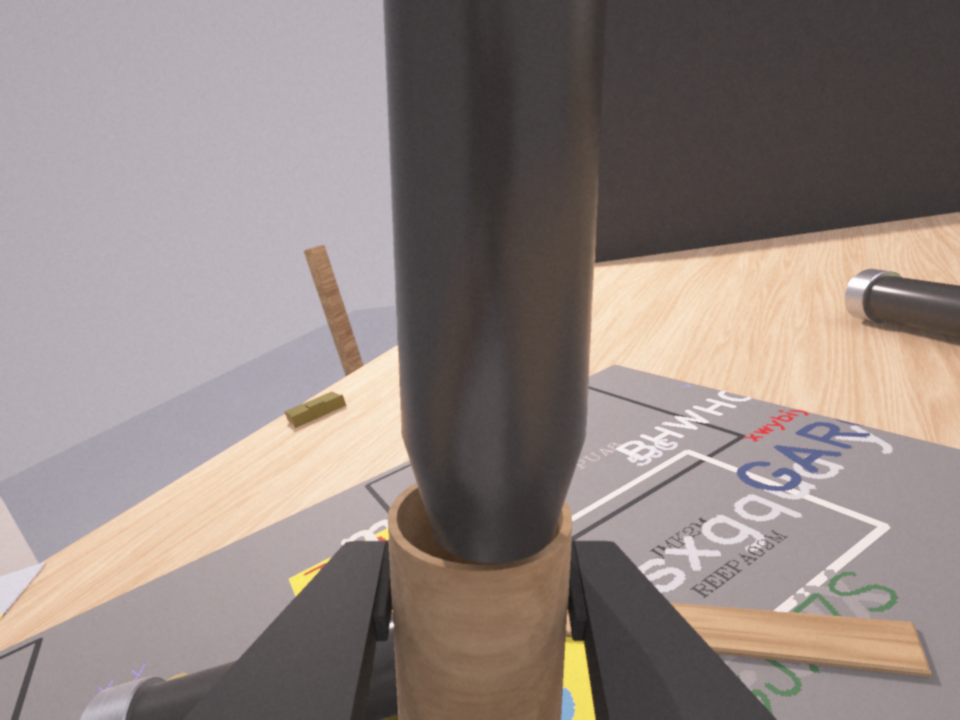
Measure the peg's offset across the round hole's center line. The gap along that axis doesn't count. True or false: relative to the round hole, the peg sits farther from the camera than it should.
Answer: False

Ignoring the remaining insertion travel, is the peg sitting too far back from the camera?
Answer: No.

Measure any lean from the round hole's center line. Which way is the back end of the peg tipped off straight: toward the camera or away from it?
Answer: The back end is tipped away from the camera.

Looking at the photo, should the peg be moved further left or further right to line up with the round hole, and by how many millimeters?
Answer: Further left, 2 mm
